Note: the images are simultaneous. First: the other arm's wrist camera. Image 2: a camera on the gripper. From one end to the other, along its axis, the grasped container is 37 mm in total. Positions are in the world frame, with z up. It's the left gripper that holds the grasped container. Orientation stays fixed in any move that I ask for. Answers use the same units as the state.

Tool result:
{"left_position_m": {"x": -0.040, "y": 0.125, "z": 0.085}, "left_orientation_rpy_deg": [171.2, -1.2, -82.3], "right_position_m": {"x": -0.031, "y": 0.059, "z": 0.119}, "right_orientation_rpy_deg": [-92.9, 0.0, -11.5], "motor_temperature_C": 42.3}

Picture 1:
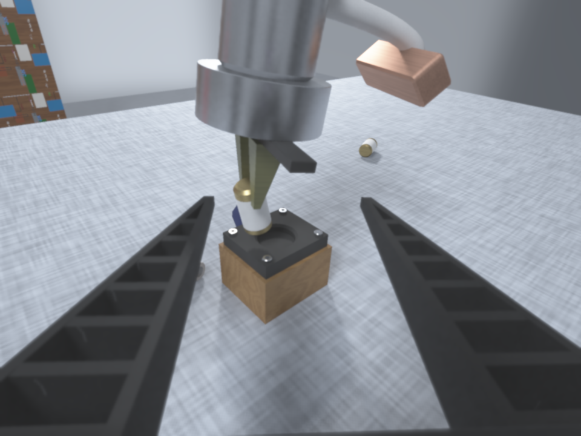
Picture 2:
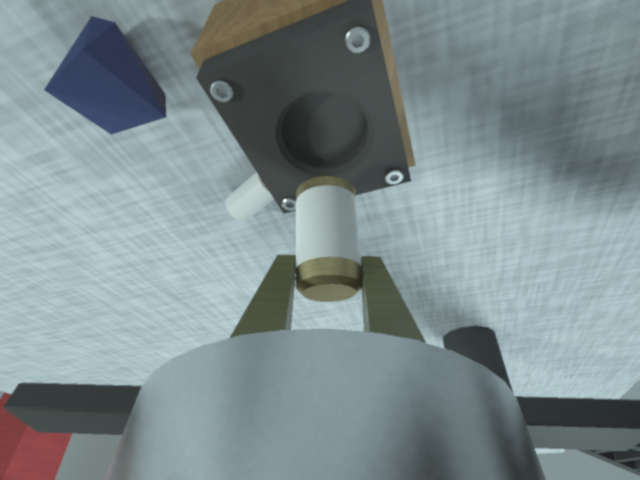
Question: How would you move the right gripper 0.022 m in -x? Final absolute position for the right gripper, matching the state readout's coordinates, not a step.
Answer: {"x": -0.053, "y": 0.059, "z": 0.119}

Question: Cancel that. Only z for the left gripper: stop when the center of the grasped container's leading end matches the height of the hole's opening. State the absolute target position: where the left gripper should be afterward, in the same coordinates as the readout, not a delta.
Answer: {"x": -0.040, "y": 0.125, "z": 0.075}
